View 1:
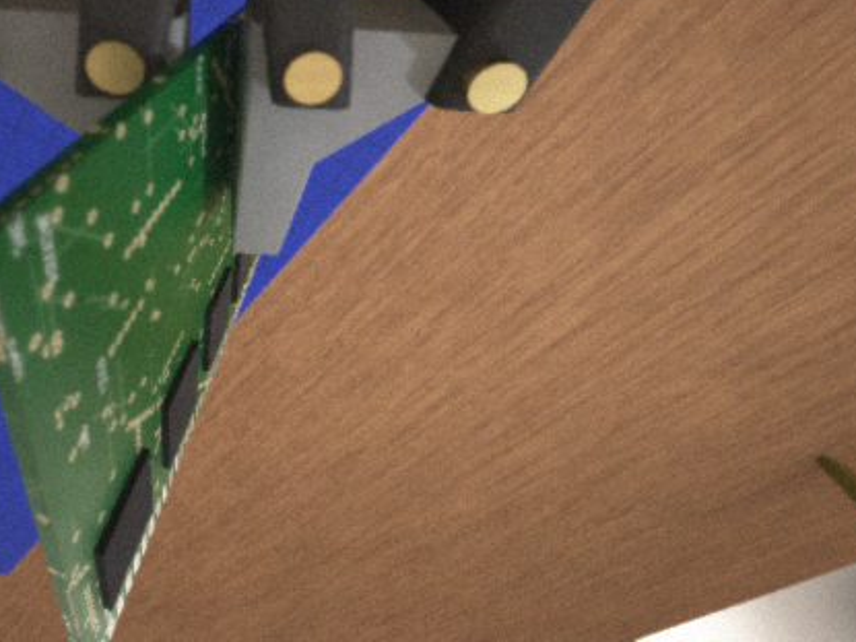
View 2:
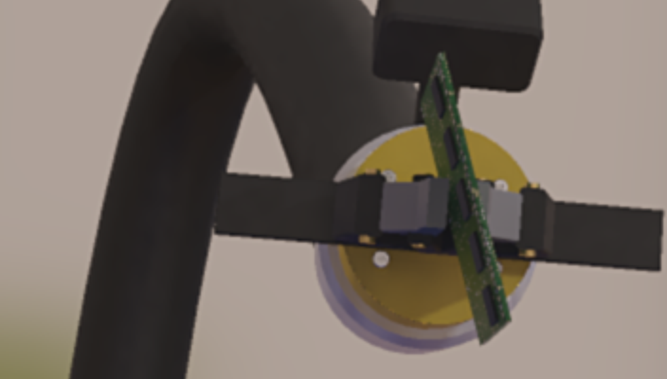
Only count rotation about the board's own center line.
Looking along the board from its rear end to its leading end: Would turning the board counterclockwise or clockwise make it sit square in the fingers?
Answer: counterclockwise
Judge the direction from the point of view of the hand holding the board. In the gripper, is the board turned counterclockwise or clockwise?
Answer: clockwise
